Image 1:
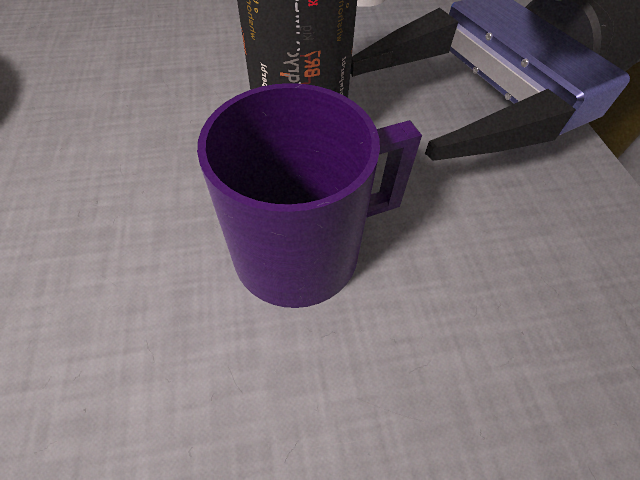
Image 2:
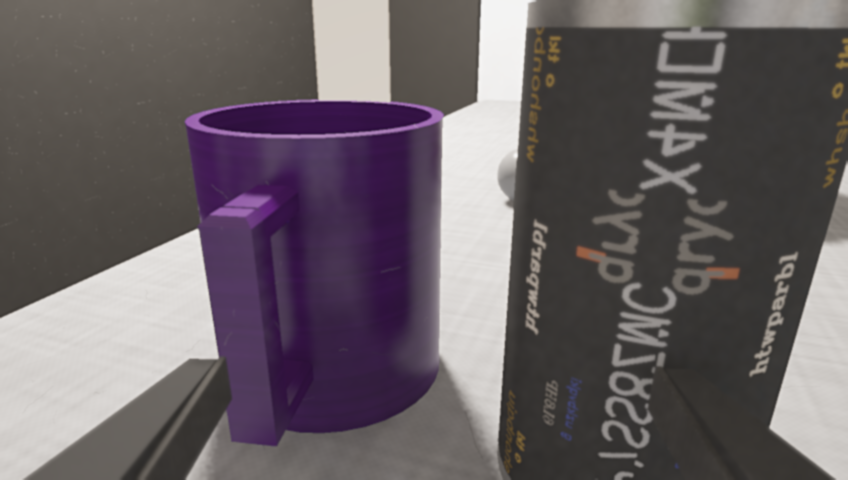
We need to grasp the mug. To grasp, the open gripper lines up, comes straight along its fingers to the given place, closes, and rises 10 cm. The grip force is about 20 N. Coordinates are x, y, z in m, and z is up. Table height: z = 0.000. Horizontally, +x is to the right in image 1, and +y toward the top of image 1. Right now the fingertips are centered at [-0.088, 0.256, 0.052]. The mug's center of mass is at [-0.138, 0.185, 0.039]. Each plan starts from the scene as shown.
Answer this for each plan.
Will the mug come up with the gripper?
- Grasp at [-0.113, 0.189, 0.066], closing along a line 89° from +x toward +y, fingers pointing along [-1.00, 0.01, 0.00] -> Yes
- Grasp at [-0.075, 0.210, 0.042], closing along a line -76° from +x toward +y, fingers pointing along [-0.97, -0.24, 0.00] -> No
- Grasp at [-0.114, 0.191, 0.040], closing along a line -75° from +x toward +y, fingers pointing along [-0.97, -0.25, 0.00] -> Yes
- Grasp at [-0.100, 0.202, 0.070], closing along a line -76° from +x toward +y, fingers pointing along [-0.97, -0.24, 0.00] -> Yes
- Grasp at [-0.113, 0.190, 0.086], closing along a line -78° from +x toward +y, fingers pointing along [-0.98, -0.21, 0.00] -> No
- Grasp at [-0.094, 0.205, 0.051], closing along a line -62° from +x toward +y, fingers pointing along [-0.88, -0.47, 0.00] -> Yes
